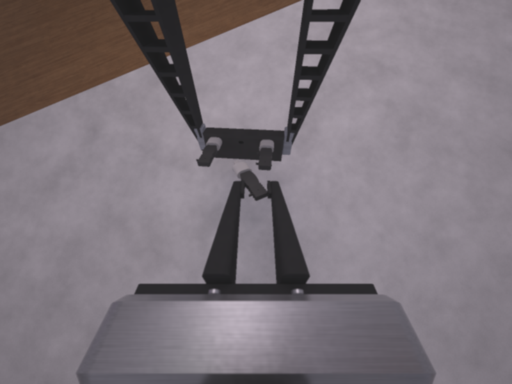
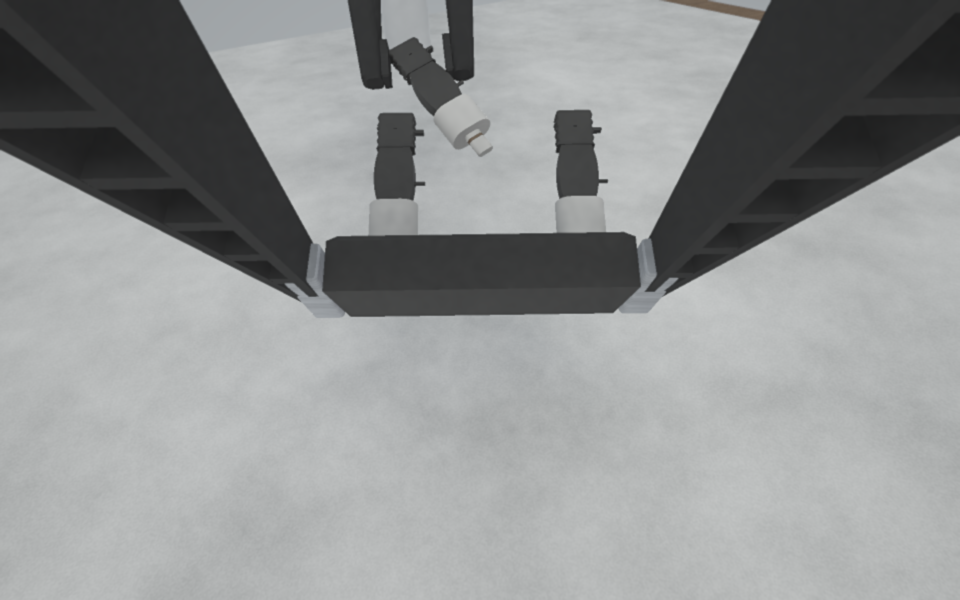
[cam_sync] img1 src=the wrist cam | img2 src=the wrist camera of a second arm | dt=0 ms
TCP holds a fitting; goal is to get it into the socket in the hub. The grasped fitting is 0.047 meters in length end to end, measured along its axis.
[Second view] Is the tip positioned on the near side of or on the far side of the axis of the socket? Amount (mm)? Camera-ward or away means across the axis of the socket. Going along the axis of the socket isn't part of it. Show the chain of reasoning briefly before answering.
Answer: The second view: tip at (486, 151), socket at (487, 240)
The first view: tip at (235, 161), socket at (241, 142)
Let g be the gap along the axis, d the offset away from the second view's camera, and s the offset to the right in the second view
s ≈ 0.2 mm
In the second view it looks 25.9 mm out along the axis: 0.93 g - 0.38 d = 25.9
In the first view it looks 17.2 mm out along the axis: 0.51 g + 0.82 d + 0.27 s = 17.2
Solving: g = 29.0 mm, d = 2.9 mm
Answer: 2.9 mm to the far side
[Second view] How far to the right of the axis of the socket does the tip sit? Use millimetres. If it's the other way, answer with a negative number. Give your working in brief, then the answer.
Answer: Tip at (486, 151), socket at (487, 240)
Gap along the axis ≈ 29.1 mm
Pushed straight in, it lands at (487, 244)
Its miss has a component of 0.6 px right
Scale that way ≈ 3.61 px/mm
Offset = 0.6 / 3.61 = 0.2 mm
Answer: 0.2
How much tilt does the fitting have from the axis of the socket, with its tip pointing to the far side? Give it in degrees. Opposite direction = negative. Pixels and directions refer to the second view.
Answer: -2
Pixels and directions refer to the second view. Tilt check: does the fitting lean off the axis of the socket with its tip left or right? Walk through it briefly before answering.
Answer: Tip at (486, 151)
30 mm back along its center line: (431, 83)
If it were straight, that would be at (484, 66)
The difference has a component of 53.9 px left
At about 3.21 px/mm, that's 53.9 / 3.21 = 16.8 mm
Its tail end leans asin(16.8 / 30) = 34° that way, so its tip points right
Answer: Right
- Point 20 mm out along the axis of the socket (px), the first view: (237, 153)
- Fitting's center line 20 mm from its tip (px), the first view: (245, 175)
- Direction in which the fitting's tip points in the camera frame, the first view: [-0.48, -0.65, 0.59]
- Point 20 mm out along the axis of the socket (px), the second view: (486, 174)
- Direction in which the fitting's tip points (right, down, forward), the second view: [0.57, 0.78, -0.26]
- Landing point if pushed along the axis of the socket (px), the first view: (240, 145)
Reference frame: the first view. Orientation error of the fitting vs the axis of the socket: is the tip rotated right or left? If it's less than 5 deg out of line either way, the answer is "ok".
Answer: Left
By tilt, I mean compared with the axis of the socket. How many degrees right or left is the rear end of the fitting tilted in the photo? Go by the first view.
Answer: 33° right.
